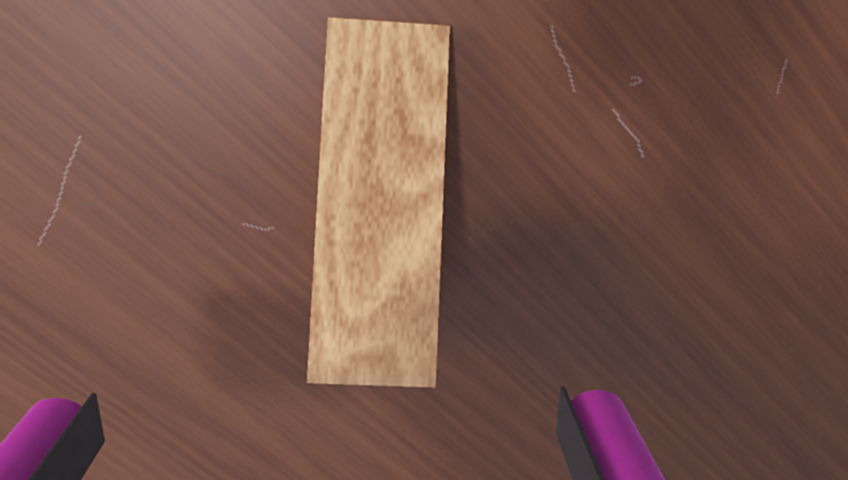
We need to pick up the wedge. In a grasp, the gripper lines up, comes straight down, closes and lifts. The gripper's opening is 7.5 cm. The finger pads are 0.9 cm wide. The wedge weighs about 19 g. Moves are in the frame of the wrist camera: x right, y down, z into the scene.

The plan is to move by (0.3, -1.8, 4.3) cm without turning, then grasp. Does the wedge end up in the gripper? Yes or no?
Yes

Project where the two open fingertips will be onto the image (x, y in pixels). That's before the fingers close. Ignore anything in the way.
(205, 289) and (533, 287)

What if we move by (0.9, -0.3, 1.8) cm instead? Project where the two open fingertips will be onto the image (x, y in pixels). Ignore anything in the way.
(190, 379) and (583, 373)

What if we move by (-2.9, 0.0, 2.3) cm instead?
(8, 384) and (389, 379)
